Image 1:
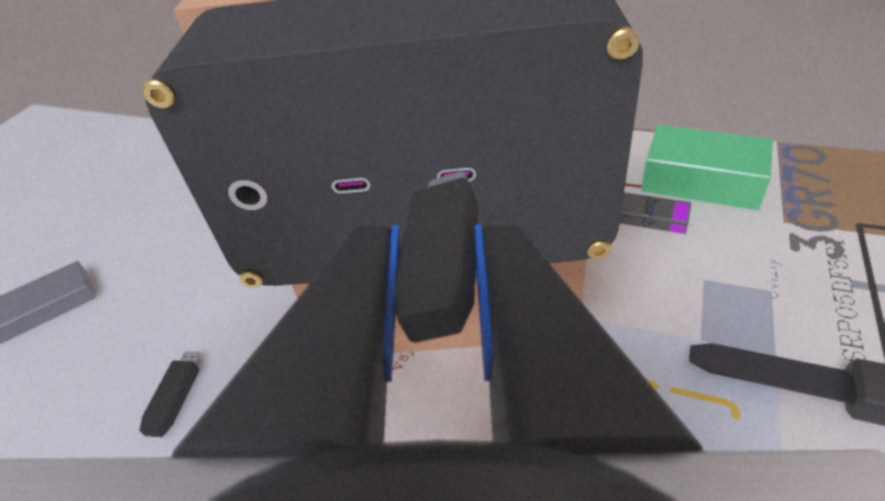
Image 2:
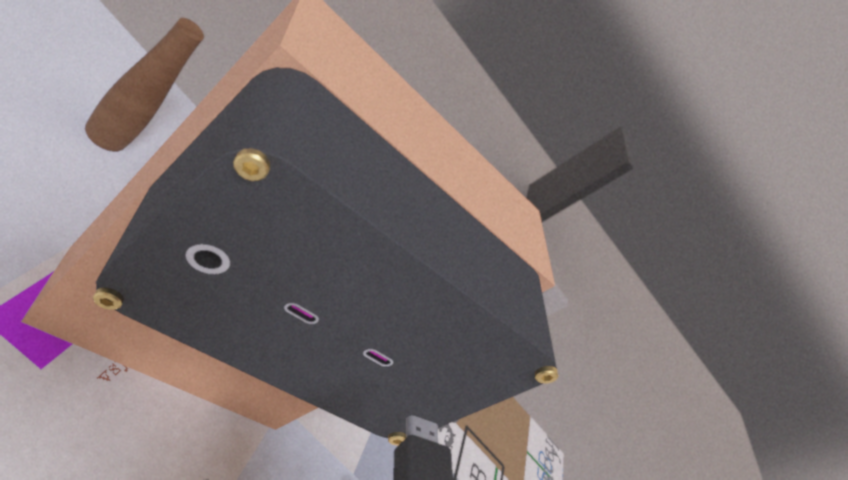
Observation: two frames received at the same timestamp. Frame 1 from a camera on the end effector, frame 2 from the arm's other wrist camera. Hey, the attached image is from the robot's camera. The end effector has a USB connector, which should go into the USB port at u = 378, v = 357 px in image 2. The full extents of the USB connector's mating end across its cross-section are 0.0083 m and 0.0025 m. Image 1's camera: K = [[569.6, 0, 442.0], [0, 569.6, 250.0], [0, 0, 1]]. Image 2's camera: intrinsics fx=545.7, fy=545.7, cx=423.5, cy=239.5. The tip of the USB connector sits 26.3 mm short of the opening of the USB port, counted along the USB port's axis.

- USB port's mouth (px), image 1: (456, 175)
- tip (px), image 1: (447, 180)
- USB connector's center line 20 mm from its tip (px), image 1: (440, 239)
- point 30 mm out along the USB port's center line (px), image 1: (460, 256)
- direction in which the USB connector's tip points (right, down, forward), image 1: [0.07, -0.62, 0.78]
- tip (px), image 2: (422, 421)
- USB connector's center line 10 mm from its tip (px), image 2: (422, 460)
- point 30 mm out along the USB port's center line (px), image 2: (370, 460)
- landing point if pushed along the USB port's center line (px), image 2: (422, 330)
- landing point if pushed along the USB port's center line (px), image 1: (445, 113)
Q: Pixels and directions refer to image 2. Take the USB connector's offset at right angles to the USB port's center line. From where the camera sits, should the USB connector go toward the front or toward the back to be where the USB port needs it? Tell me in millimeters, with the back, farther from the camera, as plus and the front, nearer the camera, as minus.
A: +13.9 mm
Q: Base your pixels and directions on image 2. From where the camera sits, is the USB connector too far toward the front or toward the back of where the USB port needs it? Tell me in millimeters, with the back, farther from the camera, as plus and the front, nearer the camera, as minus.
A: -13.9 mm
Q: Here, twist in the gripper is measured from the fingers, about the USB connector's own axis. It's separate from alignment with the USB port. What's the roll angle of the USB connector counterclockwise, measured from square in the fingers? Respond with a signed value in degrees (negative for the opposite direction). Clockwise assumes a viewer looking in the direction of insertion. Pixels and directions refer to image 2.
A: +21.4
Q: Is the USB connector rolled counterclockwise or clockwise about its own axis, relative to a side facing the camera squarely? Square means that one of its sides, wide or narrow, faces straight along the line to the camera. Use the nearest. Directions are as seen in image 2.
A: clockwise
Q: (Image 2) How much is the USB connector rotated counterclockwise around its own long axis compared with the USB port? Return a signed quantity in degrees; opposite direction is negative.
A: +15.5
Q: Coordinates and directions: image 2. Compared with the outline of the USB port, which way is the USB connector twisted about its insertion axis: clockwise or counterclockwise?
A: It's twisted counterclockwise.
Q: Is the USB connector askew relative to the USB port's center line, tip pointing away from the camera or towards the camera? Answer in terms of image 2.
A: away
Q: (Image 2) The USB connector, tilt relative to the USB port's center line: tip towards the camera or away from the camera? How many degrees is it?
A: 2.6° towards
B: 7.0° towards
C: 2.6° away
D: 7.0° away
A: D
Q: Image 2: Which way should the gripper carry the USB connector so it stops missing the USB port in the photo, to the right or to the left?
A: It should carry it to the left.
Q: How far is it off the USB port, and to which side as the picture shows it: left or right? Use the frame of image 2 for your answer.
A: 12.2 mm to the right
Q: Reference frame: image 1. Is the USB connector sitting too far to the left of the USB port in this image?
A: Yes
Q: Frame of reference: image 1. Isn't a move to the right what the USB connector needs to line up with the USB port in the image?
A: Yes
